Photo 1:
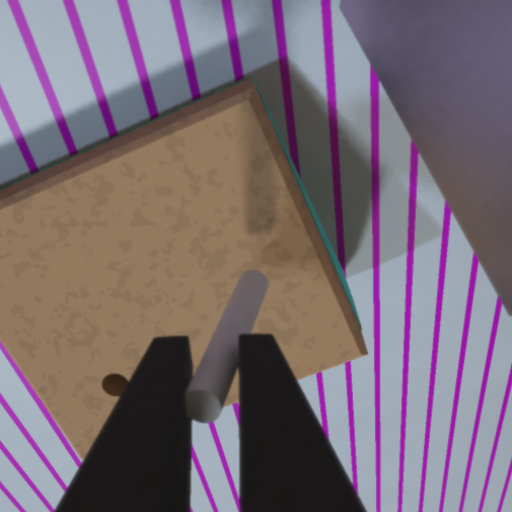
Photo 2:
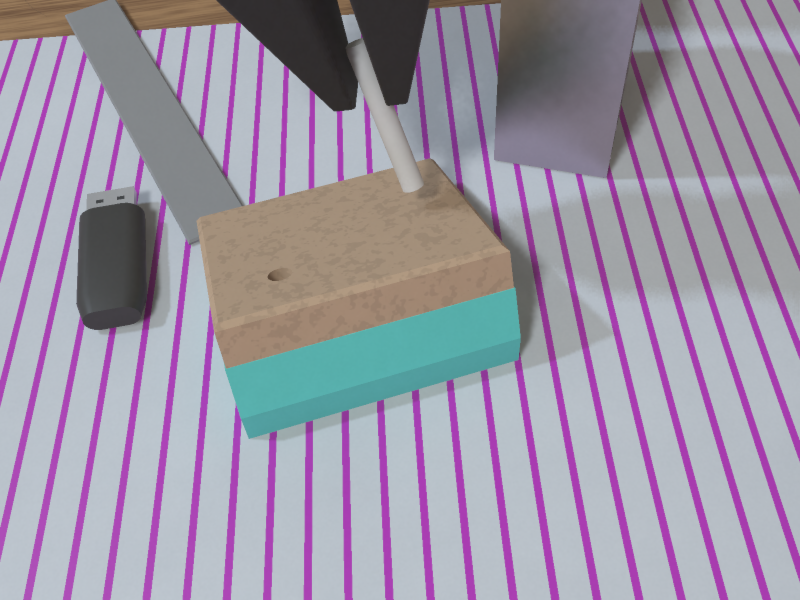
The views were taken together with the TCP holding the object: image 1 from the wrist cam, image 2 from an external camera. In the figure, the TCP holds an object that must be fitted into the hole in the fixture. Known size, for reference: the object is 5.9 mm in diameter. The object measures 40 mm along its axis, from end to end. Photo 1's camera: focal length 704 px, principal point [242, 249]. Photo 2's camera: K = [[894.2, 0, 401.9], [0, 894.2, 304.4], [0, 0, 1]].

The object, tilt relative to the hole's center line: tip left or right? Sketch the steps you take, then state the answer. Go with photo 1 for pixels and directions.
Tip at [253, 283]
30 mm back along its center line: [217, 369]
If it were straight, that would be at [256, 371]
The difference has a component of 38.9 px left
At about 6.37 px/mm, that's 38.9 / 6.37 = 6.1 mm
Its tail end leans asin(6.1 / 30) = 12° that way, so its tip points right
So: Right

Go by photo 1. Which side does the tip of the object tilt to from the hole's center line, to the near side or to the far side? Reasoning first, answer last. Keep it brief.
If it were straight, the object would be seen about 27° from end-on
It's seen about 29° from end-on
Its tail end leans 29 - 27 = 2° to the far side, so its tip points to the near side
So: Near side

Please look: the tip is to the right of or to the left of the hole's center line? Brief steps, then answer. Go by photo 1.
Tip at [253, 283], hole at [115, 385]
Gap along the axis ≈ 7.1 mm
Pushed straight in, it lands at [253, 267]
Its miss has a component of 118.6 px right
Scale that way ≈ 4.72 px/mm
Offset = 118.6 / 4.72 = 25.1 mm
So: Right

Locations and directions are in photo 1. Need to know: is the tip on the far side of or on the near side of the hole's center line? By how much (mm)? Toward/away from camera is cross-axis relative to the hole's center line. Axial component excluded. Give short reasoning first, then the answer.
Photo 1: tip at [253, 283], hole at [115, 385]
Photo 2: tip at [413, 186], hole at [279, 274]
Let g be the gap along the axis, d the offset away from photo 1's camera, and s the offset to the right in photo 1
s ≈ 25.1 mm
In photo 1 it looks -25.0 mm out along the axis: 0.6 g + 0.8 d - 0.11 s = -25.0
In photo 2 it looks 13.3 mm out along the axis: 0.88 g - 0.4 d - 0.25 s = 13.3
Solving: g = 7.2 mm, d = -33.2 mm
So: 33.2 mm to the near side

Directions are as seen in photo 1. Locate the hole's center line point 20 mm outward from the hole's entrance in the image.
[98, 445]

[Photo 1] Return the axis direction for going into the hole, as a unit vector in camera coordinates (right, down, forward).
[0.00, -0.41, 0.91]

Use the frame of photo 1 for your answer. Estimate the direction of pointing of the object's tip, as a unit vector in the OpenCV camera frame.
[0.21, -0.41, 0.89]

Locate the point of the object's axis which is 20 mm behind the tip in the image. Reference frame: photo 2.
[385, 117]

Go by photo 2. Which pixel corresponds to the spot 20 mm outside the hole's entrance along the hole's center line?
[260, 200]

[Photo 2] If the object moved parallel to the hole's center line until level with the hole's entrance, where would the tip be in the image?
[417, 211]

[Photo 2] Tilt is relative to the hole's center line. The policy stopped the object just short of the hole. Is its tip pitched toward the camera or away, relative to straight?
Its tip is pitched toward the camera.

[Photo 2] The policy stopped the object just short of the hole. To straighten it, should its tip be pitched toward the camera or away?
Its tip should be pitched away from the camera.

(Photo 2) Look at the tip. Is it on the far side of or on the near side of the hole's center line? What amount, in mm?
18.6 mm to the far side

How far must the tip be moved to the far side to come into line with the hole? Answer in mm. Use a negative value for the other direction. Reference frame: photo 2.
-18.6
